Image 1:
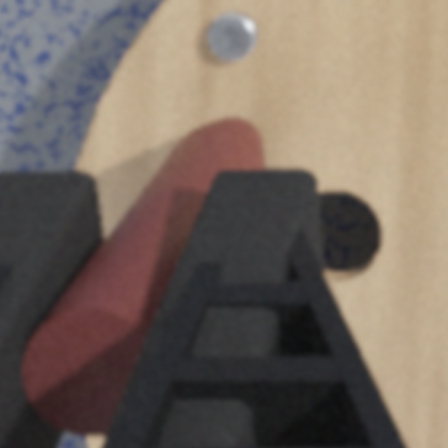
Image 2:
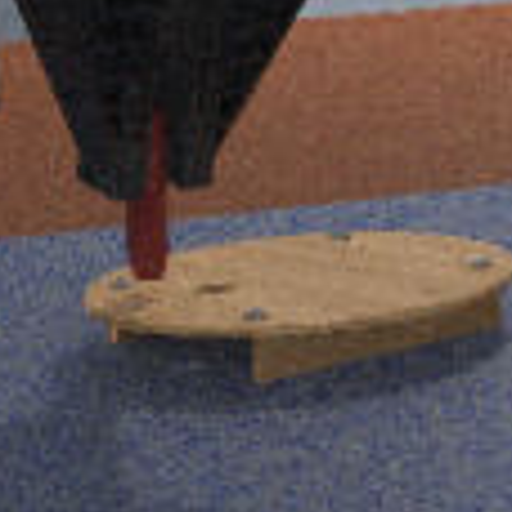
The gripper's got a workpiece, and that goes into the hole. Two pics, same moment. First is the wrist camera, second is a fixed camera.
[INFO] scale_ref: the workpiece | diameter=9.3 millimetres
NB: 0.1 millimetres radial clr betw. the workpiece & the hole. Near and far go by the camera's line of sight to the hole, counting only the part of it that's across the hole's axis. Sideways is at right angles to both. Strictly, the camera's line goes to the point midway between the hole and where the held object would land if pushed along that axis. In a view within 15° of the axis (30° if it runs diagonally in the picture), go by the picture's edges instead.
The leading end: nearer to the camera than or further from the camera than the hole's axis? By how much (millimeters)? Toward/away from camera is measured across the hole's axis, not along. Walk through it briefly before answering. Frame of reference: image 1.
Image 1: leading end at (232, 146), hole at (336, 235)
Image 2: leading end at (149, 278), hole at (214, 288)
Let g be the gap along the axis, d the offset away from image 1's camera, and s the offset to the right in image 1
s ≈ -13.7 mm
In image 1 it looks -3.3 mm out along the axis: 0.45 g + 0.89 d + 0.1 s = -3.3
In image 2 it looks 3.5 mm out along the axis: 0.98 g - 0.21 d + 0.01 s = 3.5
Solving: g = 2.9 mm, d = -3.6 mm
Answer: Nearer, 3.6 mm

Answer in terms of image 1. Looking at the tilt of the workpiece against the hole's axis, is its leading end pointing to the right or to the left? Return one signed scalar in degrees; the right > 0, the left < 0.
-3

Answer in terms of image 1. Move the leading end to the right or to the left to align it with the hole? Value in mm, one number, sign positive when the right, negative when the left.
13.7
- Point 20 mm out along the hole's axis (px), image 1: (287, 340)
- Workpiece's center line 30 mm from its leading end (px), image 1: (127, 313)
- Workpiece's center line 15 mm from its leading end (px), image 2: (146, 211)
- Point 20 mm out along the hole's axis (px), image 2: (206, 198)
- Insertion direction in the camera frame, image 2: [0.08, 0.99, 0.10]
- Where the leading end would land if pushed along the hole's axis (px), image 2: (150, 291)
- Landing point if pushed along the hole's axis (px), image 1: (241, 135)
